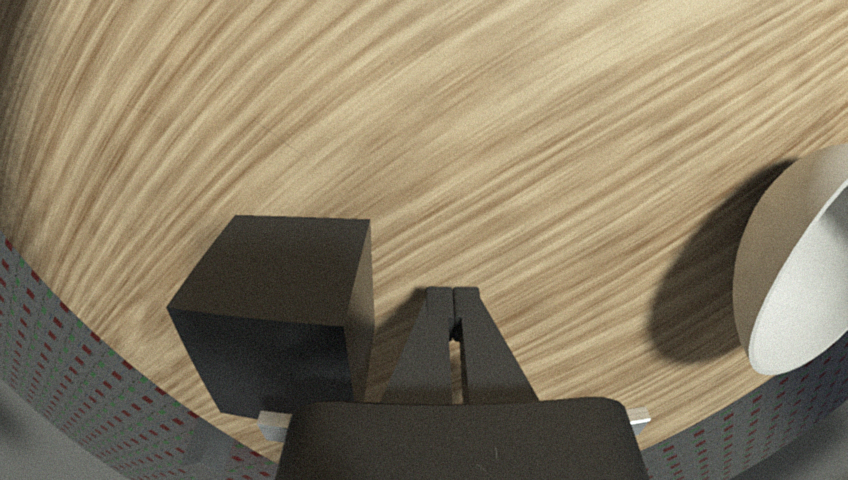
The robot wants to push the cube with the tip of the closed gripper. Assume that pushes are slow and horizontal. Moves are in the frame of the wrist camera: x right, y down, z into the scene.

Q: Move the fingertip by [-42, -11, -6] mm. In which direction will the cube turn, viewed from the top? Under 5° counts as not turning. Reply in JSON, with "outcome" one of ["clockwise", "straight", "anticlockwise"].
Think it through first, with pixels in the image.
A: The push goes from [451, 299] to [348, 274].
In the image, it goes mostly left.
The center of mass is at [289, 320]. Projected to the push's height, it's at [300, 292].
The push's line passes above the center of mass.
Pushing left, above the center of mass, turns it counterclockwise.
Answer: {"outcome": "anticlockwise"}

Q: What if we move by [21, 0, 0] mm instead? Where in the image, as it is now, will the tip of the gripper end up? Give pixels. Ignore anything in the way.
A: [501, 298]
